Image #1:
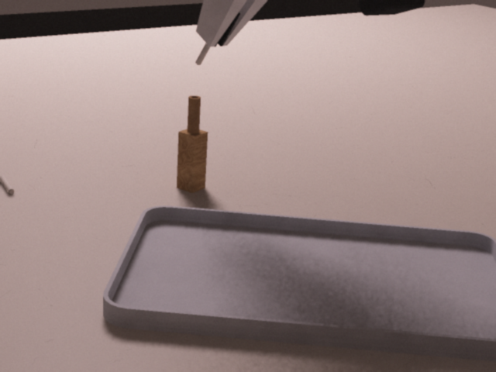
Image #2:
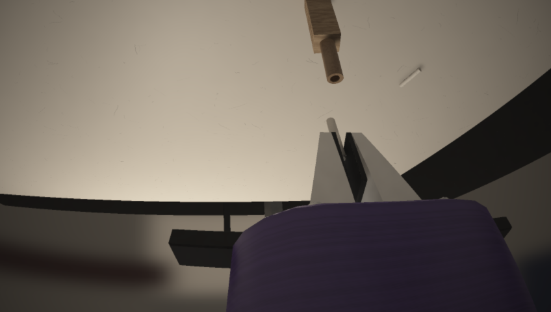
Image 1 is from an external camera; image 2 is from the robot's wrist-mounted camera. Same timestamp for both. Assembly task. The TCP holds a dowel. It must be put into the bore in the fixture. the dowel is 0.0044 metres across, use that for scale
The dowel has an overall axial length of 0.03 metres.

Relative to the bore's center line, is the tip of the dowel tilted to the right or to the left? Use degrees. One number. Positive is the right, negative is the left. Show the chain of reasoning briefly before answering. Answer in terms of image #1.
Tip at (197, 63)
10 mm back along its center line: (203, 53)
If it were straight, that would be at (198, 50)
The difference has a component of 5.5 px to the right
At about 1.41 px/mm, that's 5.5 / 1.41 = 3.9 mm
Its back end leans asin(3.9 / 10) = 23° that way, so its tip points to the left
Final answer: -23
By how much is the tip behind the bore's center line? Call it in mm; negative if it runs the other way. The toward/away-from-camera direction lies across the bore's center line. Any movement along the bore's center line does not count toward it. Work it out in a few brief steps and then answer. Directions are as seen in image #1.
Image #1: tip at (197, 63), bore at (194, 97)
Image #2: tip at (330, 120), bore at (335, 78)
Let g be the gap along the axis, d the offset away from image #1's camera, and s the offset to the right in image #1
s ≈ 1.2 mm
In image #1 it looks 23.8 mm out along the axis: 0.97 g + 0.26 d = 23.8
In image #2 it looks -6.6 mm across the axis (right is positive): -0.89 d - 0.45 s = -6.6
Solving: g = 22.7 mm, d = 6.8 mm
Final answer: 6.8
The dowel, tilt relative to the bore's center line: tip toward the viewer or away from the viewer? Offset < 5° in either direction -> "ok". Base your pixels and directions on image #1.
away
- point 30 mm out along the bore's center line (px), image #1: (196, 55)
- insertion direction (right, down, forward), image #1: [-0.06, 0.93, 0.35]
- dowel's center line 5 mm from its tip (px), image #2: (331, 126)
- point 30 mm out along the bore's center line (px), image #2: (345, 129)
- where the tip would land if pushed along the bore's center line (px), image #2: (323, 83)
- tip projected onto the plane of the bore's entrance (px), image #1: (196, 94)
